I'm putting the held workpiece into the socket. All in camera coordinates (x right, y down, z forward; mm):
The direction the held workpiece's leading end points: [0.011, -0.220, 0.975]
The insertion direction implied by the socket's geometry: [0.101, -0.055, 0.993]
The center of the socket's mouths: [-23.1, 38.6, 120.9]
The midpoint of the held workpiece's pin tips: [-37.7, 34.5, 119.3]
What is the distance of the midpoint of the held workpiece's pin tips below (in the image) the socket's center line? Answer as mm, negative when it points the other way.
-4.2
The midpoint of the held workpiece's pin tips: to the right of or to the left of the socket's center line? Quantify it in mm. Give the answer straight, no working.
left, 14.4 mm
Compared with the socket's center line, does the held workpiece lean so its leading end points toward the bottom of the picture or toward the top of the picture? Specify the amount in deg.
up, 10 degrees
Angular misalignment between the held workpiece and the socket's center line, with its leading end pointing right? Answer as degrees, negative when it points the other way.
-5
